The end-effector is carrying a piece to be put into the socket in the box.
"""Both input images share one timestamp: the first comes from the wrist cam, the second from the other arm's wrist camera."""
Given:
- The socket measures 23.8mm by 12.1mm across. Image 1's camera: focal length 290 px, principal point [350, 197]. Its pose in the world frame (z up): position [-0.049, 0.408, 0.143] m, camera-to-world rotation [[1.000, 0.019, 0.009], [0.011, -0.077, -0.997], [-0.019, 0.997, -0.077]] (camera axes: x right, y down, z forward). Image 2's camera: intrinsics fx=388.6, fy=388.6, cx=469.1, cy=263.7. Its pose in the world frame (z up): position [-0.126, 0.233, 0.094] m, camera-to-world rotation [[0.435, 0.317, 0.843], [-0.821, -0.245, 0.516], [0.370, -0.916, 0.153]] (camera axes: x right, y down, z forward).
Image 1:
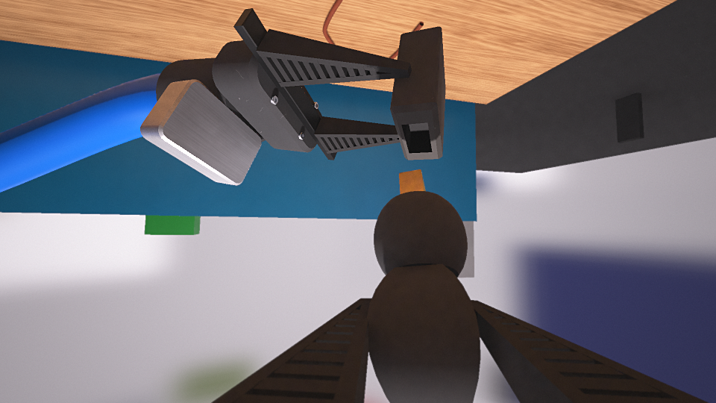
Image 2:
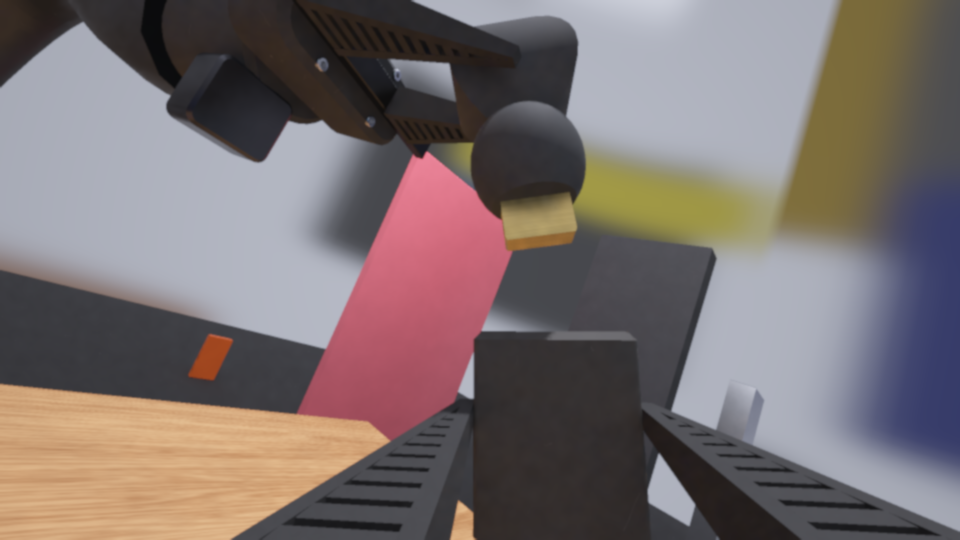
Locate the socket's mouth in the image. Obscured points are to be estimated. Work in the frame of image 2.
[552, 331]
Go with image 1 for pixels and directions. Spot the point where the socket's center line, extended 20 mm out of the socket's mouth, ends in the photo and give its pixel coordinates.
[414, 174]
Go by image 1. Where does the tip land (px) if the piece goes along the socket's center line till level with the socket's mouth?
[417, 135]
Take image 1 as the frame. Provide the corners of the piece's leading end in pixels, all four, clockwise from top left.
[399, 172], [420, 169], [426, 195], [407, 197]
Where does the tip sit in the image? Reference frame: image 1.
[413, 184]
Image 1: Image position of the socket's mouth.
[417, 139]
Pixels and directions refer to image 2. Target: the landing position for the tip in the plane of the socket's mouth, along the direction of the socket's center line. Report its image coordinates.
[543, 331]
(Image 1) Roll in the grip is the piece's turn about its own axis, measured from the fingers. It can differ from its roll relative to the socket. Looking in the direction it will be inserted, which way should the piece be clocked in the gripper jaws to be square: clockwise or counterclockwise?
Clockwise
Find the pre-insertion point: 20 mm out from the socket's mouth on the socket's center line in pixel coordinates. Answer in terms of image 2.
[550, 263]
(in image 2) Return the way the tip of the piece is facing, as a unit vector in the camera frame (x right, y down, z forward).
[0.10, 0.93, -0.36]
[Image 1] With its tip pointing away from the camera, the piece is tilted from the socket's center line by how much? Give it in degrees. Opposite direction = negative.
8.7
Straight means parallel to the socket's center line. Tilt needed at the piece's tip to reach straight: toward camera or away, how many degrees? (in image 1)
Toward, 8.7°
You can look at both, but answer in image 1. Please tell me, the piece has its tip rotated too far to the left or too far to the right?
Too far to the left.
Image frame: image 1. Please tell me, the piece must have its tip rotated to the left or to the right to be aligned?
To the right.
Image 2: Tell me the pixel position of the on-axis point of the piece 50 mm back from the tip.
[517, 111]
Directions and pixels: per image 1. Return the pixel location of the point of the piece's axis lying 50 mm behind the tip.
[424, 297]
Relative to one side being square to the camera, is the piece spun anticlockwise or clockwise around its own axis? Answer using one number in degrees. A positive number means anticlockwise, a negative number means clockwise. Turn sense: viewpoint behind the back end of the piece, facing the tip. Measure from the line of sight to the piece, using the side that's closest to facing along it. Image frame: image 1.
5.6
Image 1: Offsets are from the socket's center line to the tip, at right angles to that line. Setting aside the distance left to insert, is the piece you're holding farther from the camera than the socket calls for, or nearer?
Nearer
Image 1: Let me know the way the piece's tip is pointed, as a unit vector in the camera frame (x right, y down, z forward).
[0.05, -0.83, 0.56]
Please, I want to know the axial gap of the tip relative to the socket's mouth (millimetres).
27 mm
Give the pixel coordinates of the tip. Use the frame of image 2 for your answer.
[540, 241]
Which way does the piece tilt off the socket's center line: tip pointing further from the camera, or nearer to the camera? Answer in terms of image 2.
nearer
